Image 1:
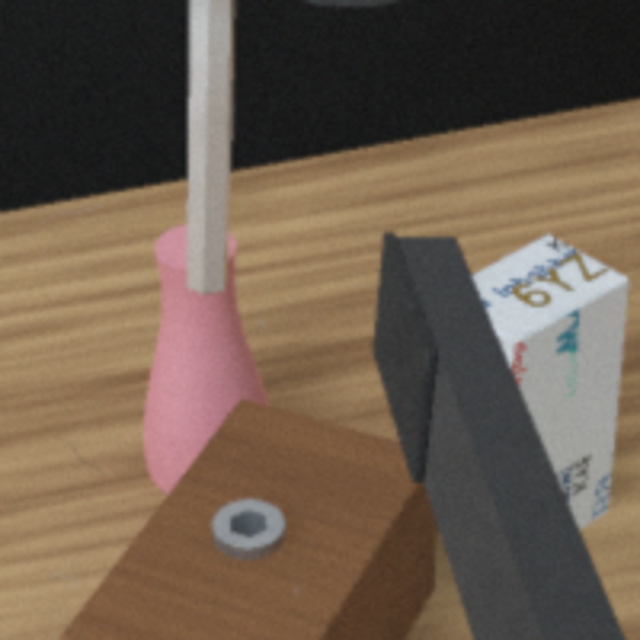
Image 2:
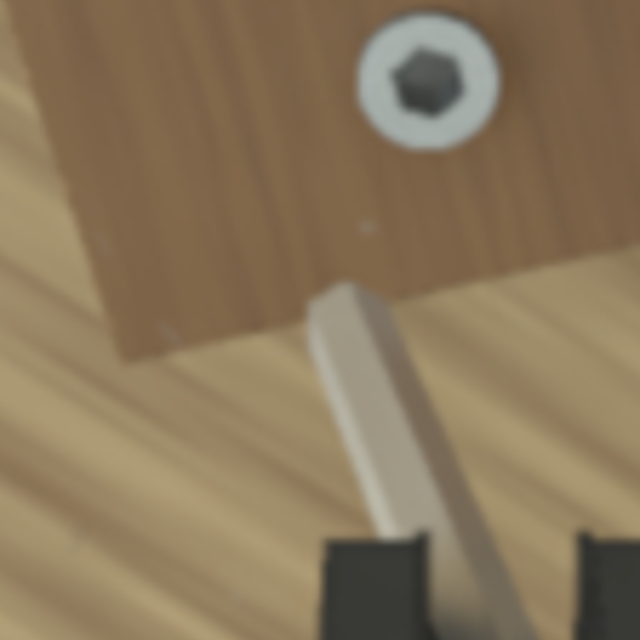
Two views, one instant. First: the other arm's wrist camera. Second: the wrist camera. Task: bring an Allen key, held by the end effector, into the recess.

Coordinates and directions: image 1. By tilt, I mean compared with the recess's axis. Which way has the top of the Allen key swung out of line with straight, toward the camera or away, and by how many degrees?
Away from the camera, 8.6°
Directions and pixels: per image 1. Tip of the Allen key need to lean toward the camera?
No
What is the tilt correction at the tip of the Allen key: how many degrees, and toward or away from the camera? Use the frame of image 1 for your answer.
8.6° away from the camera
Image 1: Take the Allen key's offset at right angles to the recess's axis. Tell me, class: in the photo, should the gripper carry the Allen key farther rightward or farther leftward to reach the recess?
It should carry it farther rightward.
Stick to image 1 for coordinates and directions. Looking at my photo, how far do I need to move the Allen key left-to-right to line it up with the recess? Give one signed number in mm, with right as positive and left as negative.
+4 mm
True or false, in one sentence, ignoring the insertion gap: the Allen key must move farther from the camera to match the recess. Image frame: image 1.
True, it must move farther from the camera.
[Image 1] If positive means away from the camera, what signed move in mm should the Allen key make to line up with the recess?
+5 mm
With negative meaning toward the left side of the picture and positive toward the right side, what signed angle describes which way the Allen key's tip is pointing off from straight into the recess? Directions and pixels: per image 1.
-4.2°
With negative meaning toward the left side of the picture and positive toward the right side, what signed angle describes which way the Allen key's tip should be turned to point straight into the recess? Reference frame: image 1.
+4.2°
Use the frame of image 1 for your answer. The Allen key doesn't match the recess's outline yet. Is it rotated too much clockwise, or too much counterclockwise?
It's rotated too much clockwise.
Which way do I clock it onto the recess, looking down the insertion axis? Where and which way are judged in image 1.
Counterclockwise
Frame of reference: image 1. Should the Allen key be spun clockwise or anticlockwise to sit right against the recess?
anticlockwise
